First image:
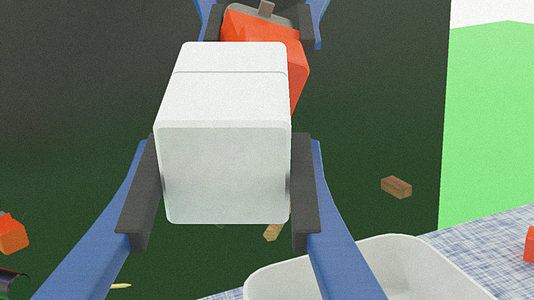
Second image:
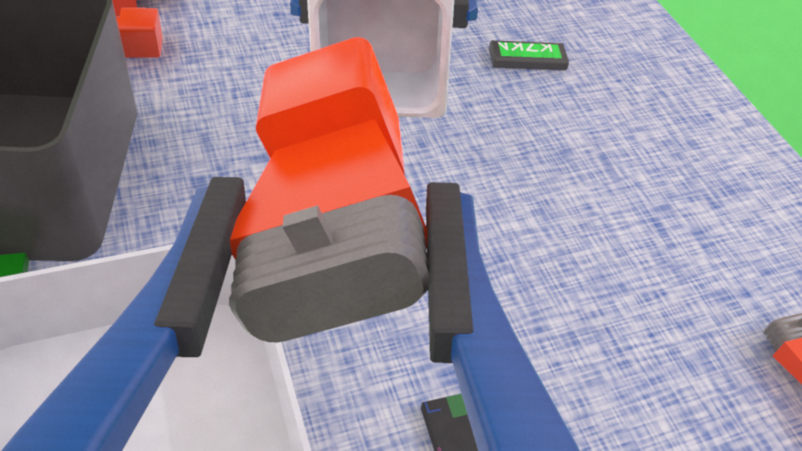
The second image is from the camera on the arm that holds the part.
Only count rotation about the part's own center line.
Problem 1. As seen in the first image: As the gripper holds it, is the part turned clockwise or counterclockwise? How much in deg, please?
19° clockwise
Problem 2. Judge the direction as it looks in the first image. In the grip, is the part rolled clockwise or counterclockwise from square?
Clockwise
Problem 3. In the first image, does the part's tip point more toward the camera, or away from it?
Toward
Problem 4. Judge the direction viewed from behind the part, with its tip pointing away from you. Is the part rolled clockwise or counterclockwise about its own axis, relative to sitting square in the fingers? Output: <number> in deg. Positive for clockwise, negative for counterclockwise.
-19
